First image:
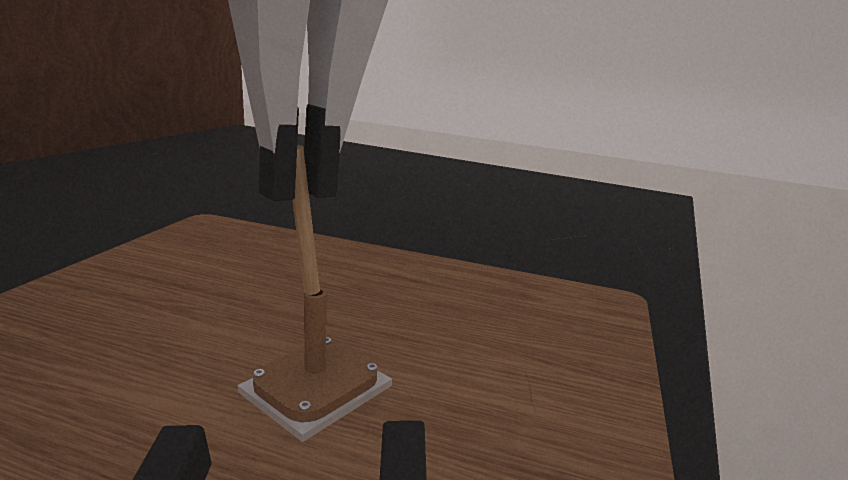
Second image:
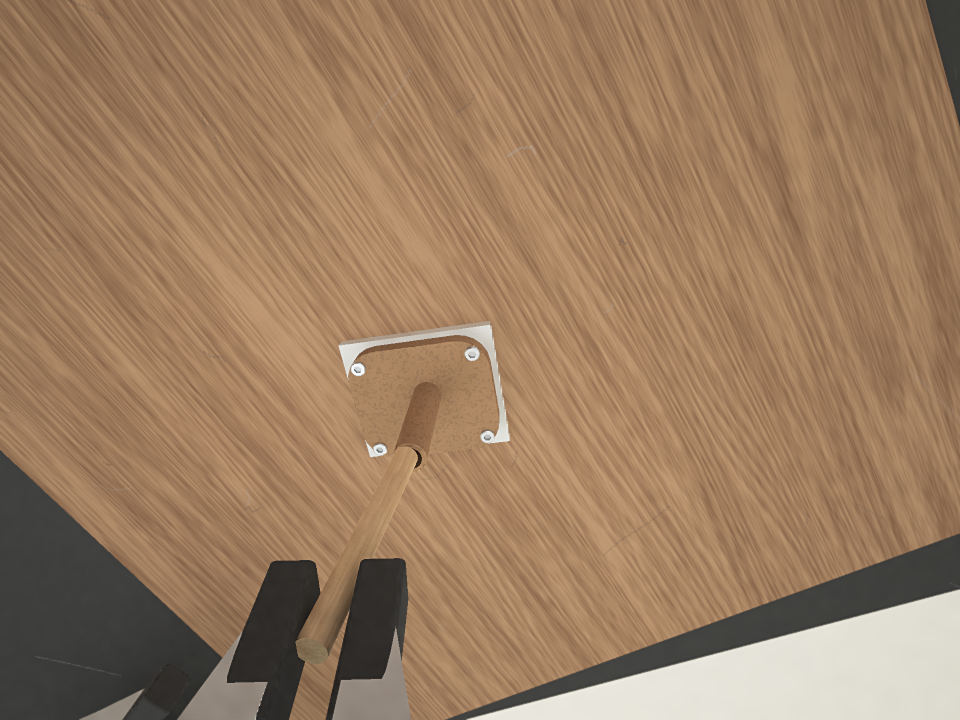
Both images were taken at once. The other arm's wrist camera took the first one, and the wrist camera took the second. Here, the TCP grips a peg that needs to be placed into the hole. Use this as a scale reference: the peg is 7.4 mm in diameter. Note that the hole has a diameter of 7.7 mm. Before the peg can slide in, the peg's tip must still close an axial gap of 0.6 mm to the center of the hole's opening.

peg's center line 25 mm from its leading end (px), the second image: [381, 507]
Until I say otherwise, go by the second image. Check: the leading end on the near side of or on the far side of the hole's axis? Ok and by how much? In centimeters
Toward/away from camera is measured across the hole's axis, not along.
near side, 0.08 cm
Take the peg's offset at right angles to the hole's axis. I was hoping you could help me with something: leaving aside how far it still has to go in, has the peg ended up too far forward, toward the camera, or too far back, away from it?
forward
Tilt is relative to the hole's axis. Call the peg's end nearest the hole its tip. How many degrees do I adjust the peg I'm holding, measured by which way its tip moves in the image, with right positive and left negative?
-6°
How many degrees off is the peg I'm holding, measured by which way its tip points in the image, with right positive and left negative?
6°
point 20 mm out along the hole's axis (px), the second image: [398, 498]
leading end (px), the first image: [312, 290]
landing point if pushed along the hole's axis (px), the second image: [406, 455]
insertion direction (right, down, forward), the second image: [0.05, -0.41, 0.91]
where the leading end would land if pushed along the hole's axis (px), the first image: [312, 291]
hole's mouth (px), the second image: [409, 458]
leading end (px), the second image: [406, 456]
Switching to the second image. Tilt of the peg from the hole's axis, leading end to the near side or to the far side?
near side
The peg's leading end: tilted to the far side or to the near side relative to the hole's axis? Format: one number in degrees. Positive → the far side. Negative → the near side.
-2
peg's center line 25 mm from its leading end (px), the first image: [306, 243]
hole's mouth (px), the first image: [315, 292]
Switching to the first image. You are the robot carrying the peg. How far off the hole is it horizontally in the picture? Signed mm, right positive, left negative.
-1.4 mm
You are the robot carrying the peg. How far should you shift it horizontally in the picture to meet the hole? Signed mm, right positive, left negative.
+1.4 mm
